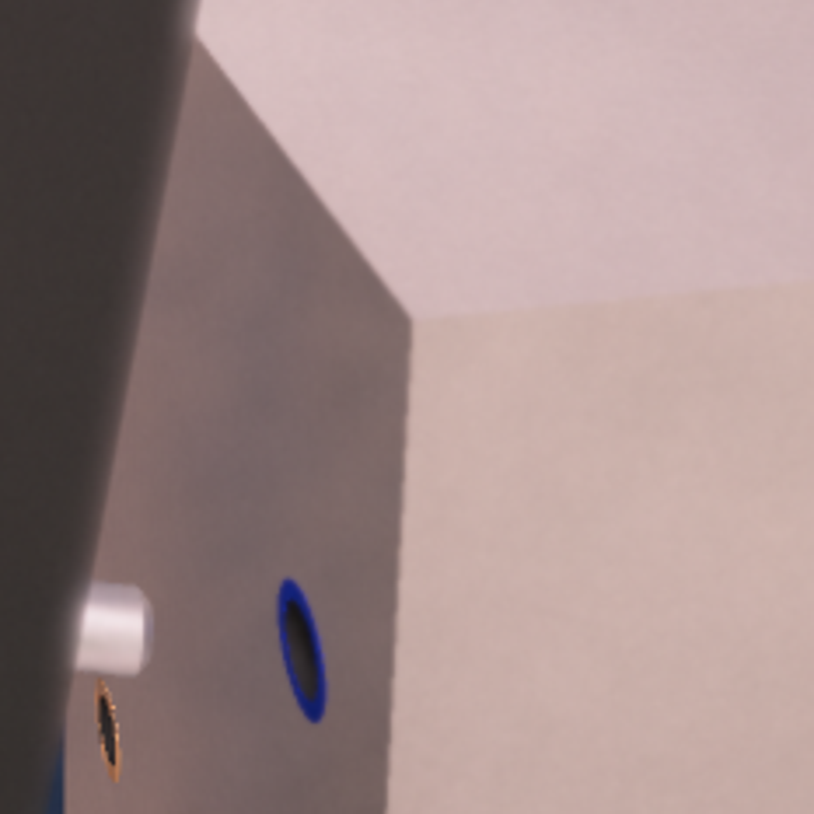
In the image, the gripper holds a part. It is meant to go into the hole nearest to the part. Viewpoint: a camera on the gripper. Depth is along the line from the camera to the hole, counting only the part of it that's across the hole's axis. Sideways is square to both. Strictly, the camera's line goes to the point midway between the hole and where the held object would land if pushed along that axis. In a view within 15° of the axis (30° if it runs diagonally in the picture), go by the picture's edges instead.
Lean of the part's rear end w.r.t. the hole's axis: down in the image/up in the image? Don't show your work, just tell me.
Up

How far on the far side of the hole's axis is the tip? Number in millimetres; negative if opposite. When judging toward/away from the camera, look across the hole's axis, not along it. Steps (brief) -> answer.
Tip at [146, 632], hole at [301, 649]
Gap along the axis ≈ 7.0 mm
Pushed straight in, it lands at [285, 615]
Its miss has a component of 9.0 px away from the camera
Scale that way ≈ 6.01 px/mm
Offset = 9.0 / 6.01 = 1.5 mm
So: 1.5

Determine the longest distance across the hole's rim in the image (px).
104 px

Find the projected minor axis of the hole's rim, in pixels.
27 px

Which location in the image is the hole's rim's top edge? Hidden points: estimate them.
[291, 598]

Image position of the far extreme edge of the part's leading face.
[140, 633]

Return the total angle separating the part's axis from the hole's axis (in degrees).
12°
